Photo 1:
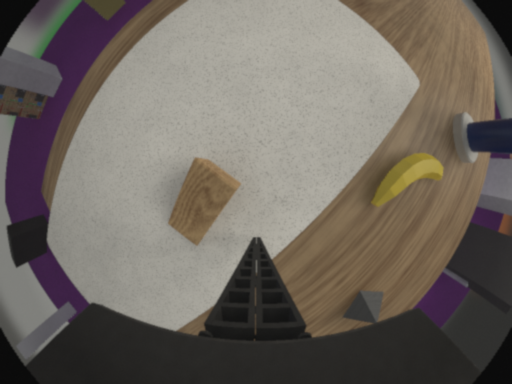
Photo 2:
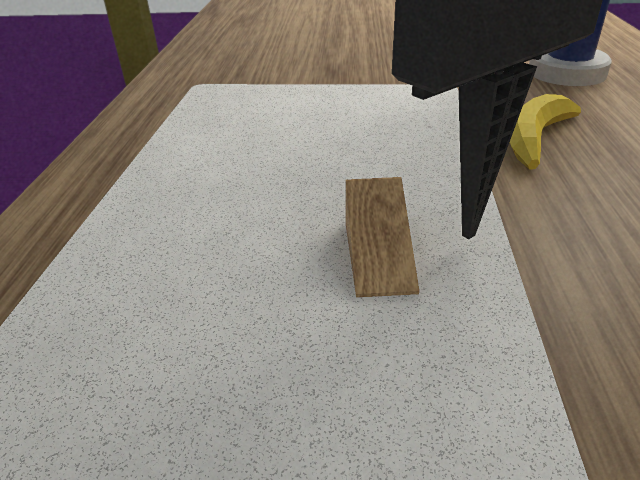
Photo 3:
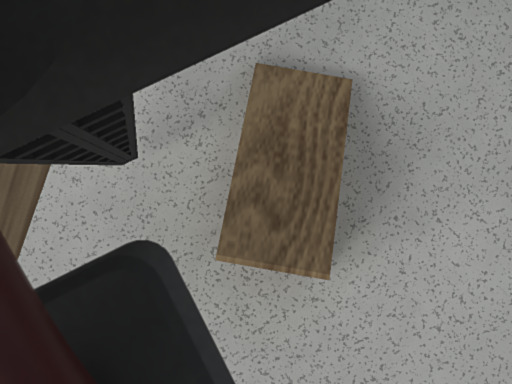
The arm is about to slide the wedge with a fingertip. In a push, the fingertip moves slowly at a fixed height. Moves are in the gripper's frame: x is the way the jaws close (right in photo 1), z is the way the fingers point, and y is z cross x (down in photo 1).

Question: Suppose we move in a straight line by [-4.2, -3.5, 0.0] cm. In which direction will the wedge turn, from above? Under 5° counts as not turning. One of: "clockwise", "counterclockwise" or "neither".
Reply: neither

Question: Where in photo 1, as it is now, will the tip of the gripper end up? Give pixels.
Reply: [211, 203]

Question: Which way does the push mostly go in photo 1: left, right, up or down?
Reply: left

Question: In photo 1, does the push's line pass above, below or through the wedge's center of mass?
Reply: Through it
